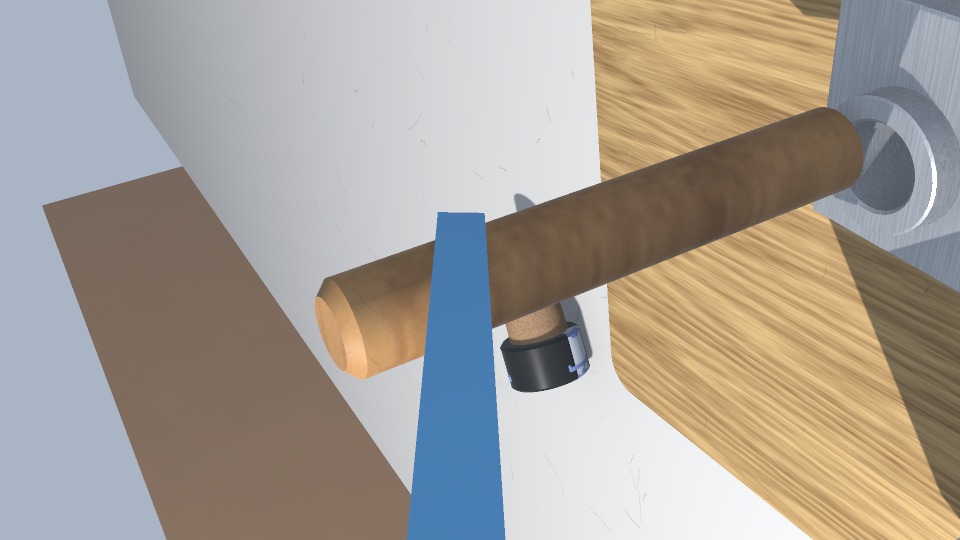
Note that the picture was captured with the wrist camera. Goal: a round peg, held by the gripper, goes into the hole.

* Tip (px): [837, 146]
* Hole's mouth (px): [874, 167]
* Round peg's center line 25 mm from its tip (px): [723, 188]
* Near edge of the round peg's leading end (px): [859, 137]
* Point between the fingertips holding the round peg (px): [460, 270]
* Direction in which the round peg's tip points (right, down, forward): [0.87, -0.32, 0.39]
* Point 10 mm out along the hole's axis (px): [829, 184]
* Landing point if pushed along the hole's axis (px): [844, 143]
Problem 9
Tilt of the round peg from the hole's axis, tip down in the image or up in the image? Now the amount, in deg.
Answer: 0 degrees
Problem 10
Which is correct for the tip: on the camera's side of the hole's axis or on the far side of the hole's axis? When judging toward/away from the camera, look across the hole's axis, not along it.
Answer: Far side
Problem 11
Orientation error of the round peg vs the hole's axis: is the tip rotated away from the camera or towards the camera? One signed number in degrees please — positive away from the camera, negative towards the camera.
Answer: 1
